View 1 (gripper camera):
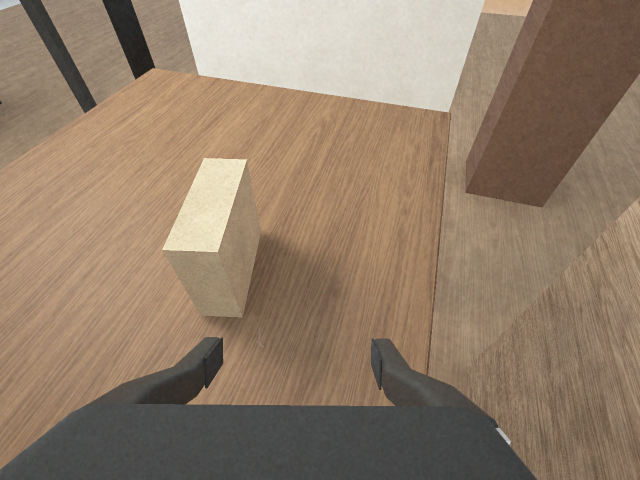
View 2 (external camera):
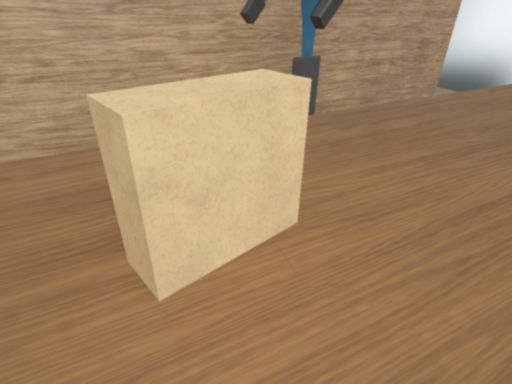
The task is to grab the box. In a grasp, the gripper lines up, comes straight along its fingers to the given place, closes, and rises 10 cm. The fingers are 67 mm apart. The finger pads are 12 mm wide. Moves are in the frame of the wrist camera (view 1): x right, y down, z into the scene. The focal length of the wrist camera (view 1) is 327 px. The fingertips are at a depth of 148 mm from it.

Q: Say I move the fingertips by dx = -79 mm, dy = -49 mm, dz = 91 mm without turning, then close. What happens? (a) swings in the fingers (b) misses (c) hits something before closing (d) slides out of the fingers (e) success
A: e

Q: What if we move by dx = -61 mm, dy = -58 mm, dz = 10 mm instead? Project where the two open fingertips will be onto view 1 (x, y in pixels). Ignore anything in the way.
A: (102, 223) and (241, 224)

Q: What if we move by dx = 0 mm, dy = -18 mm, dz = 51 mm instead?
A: (247, 292) and (357, 293)

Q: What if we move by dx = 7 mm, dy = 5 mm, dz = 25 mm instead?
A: (249, 345) and (376, 346)

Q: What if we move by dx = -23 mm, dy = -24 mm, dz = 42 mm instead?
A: (204, 284) and (319, 285)
